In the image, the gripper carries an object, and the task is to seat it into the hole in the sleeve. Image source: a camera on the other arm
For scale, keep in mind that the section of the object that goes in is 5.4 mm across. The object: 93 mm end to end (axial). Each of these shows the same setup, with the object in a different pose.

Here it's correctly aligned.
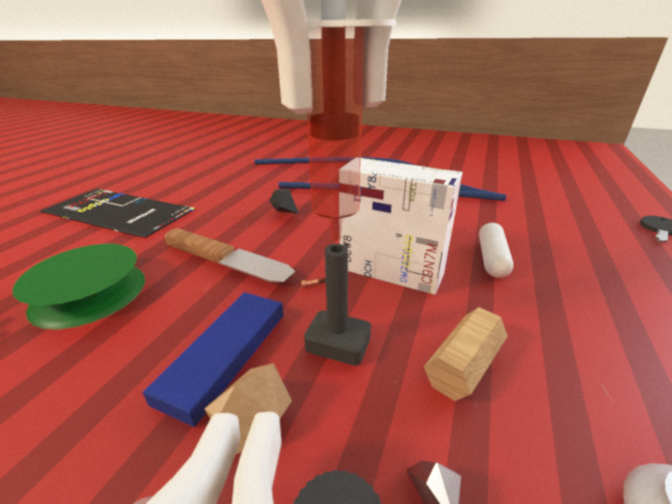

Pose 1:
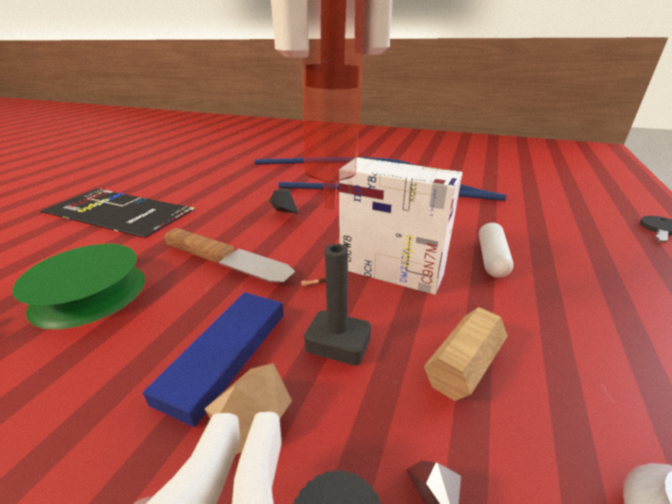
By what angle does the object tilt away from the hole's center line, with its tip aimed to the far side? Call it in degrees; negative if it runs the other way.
-1
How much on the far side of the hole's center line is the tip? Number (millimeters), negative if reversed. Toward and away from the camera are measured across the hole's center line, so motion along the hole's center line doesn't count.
-3.6
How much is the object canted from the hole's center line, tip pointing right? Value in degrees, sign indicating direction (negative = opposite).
-2
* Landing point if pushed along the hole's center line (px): (330, 253)
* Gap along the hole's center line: 21.4 mm

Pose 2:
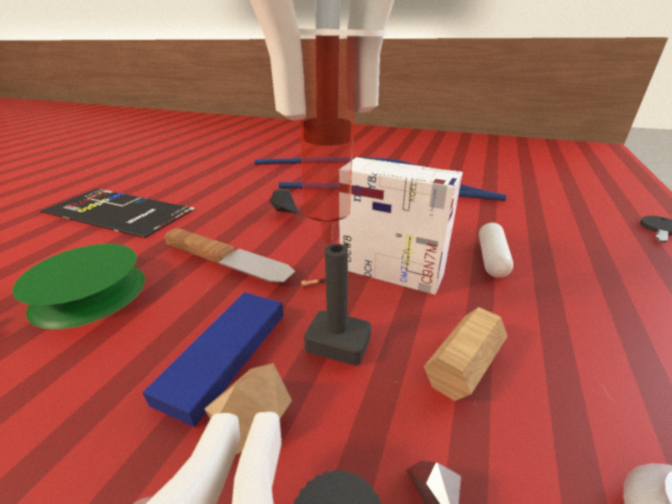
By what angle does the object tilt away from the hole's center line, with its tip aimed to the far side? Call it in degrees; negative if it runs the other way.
0
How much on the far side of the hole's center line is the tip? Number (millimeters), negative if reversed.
1.6
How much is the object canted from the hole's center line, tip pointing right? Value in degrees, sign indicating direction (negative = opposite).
-2
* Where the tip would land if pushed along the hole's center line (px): (327, 247)
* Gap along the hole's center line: 3.1 mm

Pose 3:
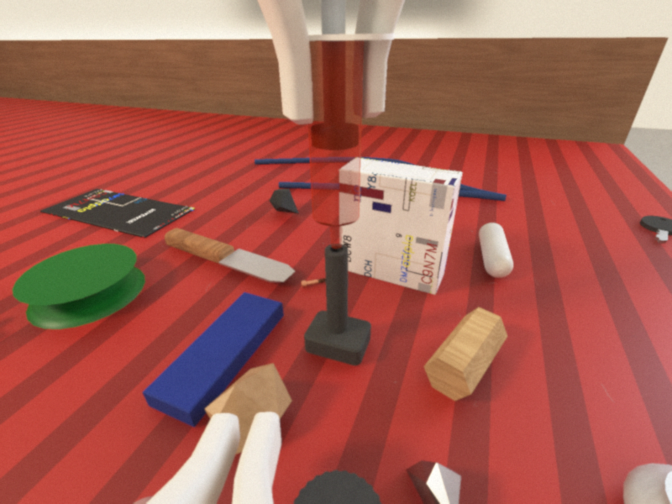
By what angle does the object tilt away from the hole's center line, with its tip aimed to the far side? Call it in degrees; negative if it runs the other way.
-1
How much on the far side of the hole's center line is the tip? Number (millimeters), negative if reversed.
-0.1
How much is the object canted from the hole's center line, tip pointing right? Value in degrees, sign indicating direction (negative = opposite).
0
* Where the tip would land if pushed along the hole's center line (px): (336, 249)
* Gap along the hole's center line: 1.6 mm

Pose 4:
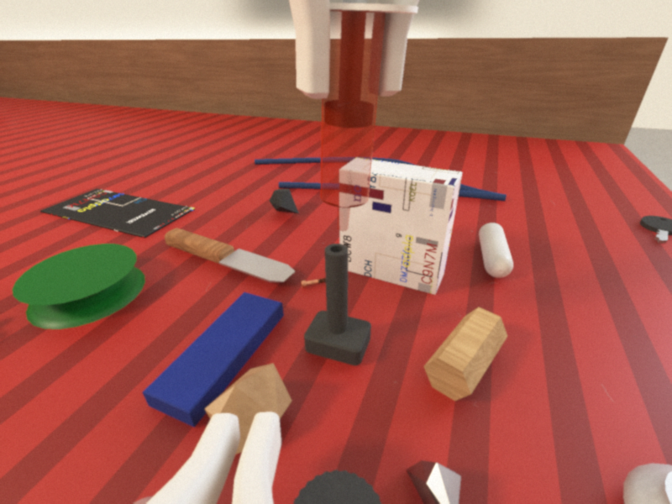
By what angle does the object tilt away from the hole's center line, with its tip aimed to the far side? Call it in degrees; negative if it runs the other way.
1
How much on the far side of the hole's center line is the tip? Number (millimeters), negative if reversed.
1.3
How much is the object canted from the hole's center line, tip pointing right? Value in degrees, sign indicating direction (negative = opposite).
-3
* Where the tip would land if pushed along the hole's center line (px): (342, 247)
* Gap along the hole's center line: 9.2 mm

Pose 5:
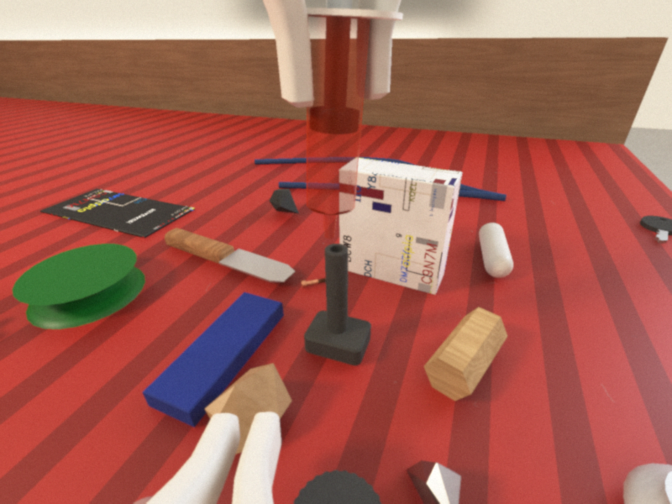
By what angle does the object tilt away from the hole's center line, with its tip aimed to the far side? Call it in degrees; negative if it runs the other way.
0
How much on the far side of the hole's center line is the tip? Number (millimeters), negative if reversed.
-2.5
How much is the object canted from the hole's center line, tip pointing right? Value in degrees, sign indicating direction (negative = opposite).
-3
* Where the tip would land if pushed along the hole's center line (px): (329, 252)
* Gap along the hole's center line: 7.8 mm

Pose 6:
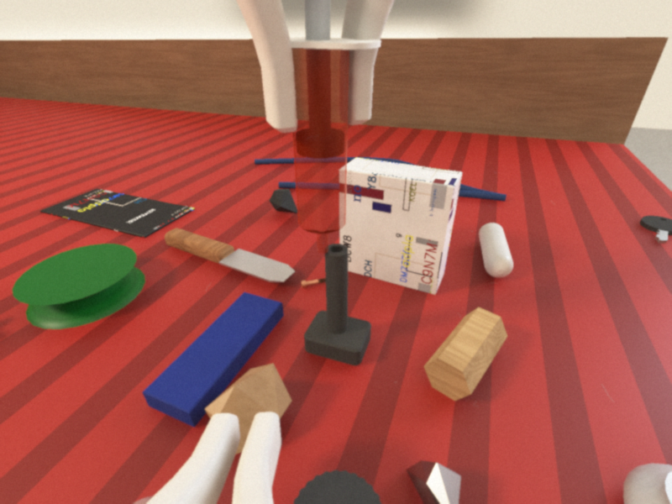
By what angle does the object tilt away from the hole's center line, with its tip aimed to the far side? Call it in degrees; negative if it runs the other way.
2
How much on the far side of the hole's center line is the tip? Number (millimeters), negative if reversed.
-1.9
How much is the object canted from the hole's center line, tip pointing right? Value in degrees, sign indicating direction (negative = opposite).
-1
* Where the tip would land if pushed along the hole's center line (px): (322, 251)
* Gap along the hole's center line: 0.4 mm

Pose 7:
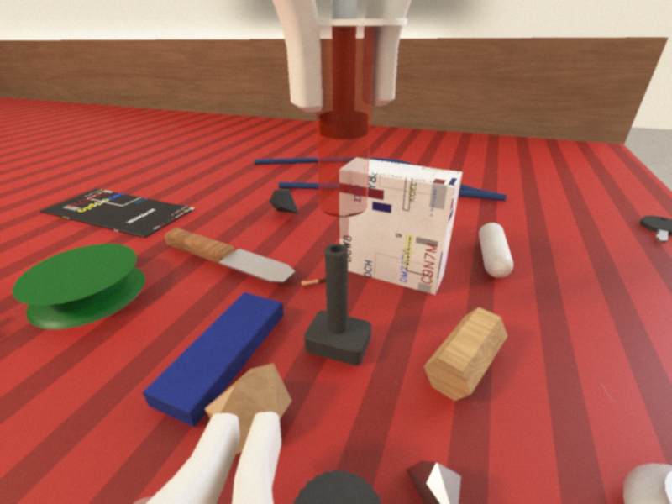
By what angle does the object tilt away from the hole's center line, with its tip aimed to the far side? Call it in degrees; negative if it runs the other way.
1
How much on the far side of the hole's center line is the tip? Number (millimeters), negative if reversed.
1.1
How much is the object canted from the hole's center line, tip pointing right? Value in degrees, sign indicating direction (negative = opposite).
0
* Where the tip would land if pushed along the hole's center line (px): (343, 247)
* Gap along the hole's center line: 5.6 mm
